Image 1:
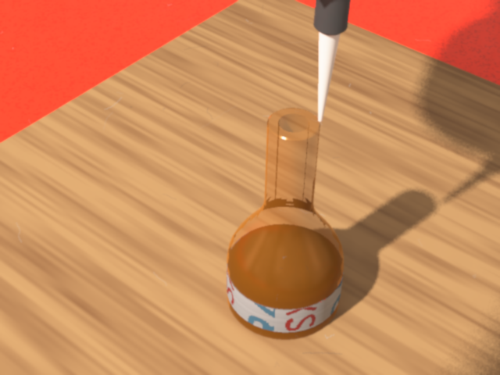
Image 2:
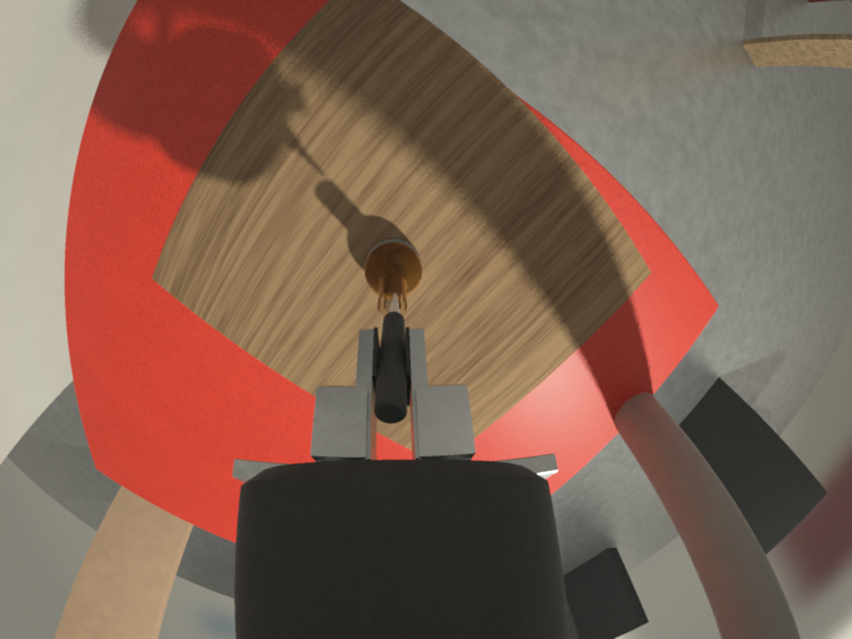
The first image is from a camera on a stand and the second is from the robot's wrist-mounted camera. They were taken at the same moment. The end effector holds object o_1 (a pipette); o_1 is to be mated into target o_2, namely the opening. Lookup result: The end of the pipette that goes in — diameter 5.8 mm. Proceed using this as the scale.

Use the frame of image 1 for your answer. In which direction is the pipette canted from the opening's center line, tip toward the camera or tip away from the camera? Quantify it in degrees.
toward, 1 degree
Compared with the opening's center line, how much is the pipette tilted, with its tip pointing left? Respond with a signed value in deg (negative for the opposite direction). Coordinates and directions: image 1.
1
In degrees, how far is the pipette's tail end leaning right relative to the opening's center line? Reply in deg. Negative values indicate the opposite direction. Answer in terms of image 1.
1
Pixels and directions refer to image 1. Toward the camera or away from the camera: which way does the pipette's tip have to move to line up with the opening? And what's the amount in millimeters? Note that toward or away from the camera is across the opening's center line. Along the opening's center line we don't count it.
away, 0.8 mm
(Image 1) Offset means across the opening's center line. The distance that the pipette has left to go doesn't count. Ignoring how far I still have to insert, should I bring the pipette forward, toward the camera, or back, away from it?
I should bring it back.
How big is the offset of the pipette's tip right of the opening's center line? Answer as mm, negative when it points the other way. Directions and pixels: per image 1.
7.5
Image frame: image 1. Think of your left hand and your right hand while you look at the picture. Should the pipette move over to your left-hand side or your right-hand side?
It should move over to the left-hand side.
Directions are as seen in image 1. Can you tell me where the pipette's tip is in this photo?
[320, 120]
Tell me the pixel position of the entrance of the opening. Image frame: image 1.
[293, 122]
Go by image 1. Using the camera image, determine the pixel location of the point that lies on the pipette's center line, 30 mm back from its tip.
[330, 28]
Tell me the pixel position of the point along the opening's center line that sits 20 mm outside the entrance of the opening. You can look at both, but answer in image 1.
[297, 64]
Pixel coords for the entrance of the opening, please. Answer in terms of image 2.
[392, 306]
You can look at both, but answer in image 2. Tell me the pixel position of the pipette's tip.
[395, 294]
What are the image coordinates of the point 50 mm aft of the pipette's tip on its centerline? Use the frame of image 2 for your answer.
[392, 344]
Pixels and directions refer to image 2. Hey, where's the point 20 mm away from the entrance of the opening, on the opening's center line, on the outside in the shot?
[391, 324]
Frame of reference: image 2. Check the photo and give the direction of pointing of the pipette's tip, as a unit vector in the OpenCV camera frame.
[-0.07, -0.43, 0.90]
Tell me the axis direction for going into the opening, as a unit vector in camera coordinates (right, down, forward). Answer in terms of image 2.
[-0.09, -0.45, 0.89]
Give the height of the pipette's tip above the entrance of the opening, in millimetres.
2.2 mm
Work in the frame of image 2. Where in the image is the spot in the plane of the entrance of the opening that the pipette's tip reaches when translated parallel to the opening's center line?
[395, 292]
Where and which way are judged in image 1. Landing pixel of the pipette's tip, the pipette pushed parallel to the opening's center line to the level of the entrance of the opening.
[319, 126]
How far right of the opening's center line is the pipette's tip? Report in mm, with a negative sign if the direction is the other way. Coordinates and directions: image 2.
1.3
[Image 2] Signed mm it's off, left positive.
-1.3 mm
